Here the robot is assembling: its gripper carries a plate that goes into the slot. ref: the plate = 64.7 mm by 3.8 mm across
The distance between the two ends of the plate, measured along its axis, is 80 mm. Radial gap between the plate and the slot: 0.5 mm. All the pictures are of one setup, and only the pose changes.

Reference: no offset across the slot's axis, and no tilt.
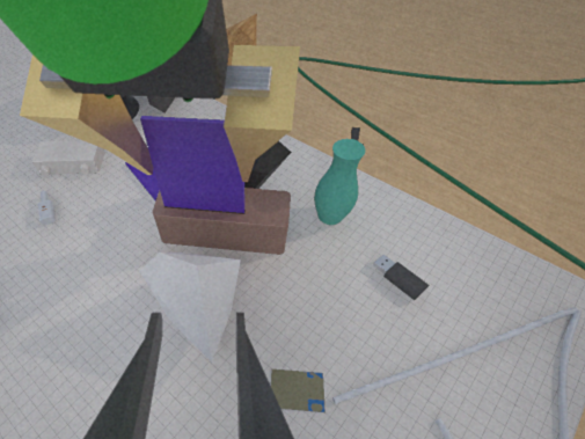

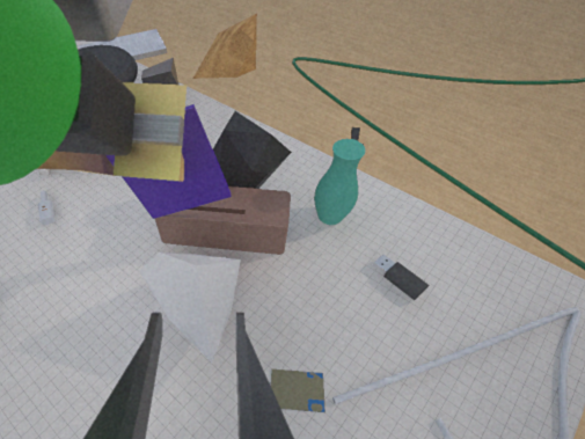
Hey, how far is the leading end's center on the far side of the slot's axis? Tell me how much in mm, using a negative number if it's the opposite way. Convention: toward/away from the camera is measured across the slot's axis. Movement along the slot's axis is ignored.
-2.6
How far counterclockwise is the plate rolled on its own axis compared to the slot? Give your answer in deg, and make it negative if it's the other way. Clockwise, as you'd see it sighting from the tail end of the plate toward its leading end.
+14.5
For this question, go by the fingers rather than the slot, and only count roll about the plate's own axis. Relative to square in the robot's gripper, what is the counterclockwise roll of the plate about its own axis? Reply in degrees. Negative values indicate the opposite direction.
+15.2
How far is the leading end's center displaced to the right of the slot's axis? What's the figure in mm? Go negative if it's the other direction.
-9.7
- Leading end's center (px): [191, 206]

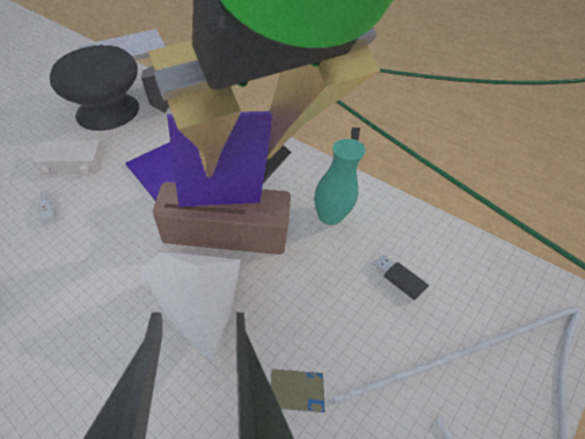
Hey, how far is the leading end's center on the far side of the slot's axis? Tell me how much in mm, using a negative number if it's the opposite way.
+1.3
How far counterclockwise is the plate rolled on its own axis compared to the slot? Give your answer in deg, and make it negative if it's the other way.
+13.7
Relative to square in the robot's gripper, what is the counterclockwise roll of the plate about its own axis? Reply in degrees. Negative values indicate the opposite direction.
-17.1
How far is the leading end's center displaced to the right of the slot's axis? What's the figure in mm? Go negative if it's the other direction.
+12.5
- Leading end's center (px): [219, 203]

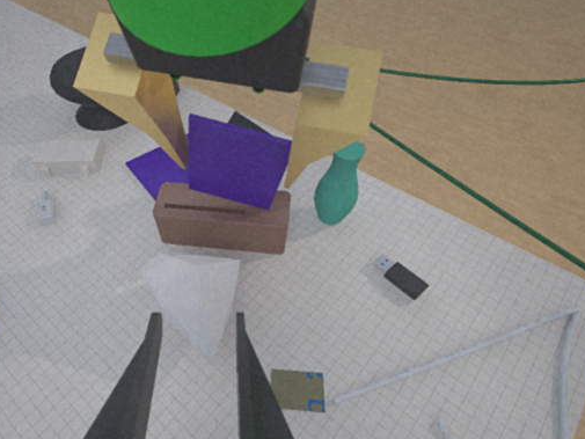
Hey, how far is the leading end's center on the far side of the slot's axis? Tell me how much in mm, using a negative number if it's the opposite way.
+2.7
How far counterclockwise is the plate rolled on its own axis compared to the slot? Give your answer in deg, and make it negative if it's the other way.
-5.3
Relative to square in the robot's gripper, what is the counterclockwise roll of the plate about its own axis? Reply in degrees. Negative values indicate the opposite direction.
-0.3
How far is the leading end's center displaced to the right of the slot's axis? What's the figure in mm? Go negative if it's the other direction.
+20.6
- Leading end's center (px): [229, 197]

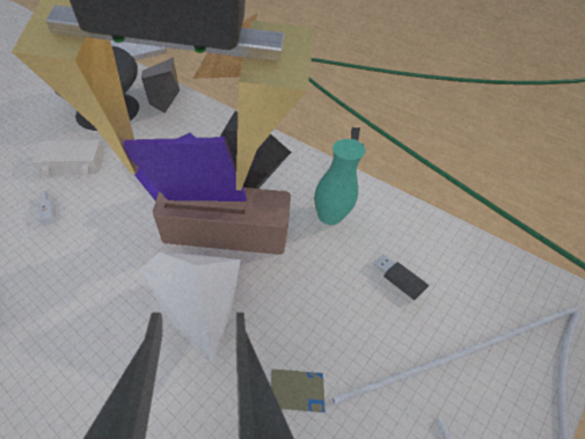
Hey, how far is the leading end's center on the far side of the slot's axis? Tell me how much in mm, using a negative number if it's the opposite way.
+3.5
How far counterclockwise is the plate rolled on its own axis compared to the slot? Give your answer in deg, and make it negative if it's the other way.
0.0
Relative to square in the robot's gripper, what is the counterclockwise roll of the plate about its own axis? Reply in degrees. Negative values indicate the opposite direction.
+3.5
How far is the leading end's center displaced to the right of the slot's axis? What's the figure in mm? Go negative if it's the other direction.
+2.7
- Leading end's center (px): [206, 198]

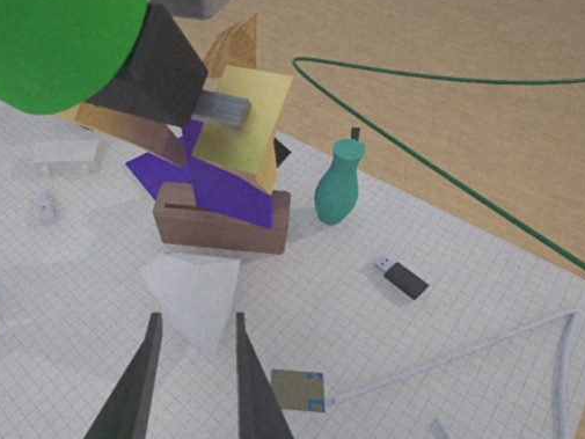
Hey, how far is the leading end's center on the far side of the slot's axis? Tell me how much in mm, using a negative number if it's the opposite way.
-15.7
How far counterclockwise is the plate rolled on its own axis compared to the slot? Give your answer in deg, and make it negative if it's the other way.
-20.8
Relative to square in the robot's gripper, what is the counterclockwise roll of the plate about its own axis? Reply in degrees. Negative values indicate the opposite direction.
+0.3
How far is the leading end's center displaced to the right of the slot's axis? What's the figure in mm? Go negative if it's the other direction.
+21.7
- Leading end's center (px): [233, 216]

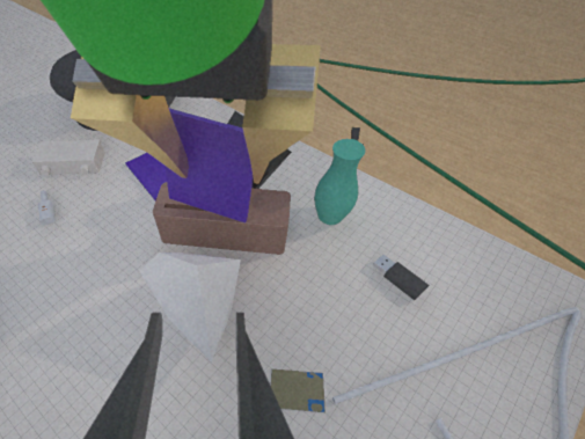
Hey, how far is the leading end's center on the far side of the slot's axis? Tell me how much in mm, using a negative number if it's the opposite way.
-3.6
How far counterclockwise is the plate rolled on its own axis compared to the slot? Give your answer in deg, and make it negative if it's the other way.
-12.1
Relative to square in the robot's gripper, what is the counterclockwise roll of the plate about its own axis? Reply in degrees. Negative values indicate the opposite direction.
-12.1
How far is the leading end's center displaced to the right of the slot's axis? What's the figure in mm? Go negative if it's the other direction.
+2.6
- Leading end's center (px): [207, 209]

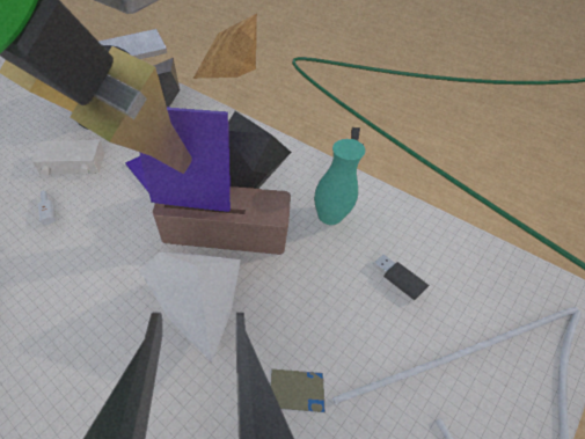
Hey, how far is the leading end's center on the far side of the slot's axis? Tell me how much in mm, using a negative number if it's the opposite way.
+4.3
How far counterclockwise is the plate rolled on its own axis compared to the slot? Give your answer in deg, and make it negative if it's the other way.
-2.3
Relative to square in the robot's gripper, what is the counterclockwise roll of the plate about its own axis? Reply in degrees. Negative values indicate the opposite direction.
+28.1
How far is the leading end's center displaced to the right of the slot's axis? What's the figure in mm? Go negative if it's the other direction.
-10.7
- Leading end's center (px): [190, 205]
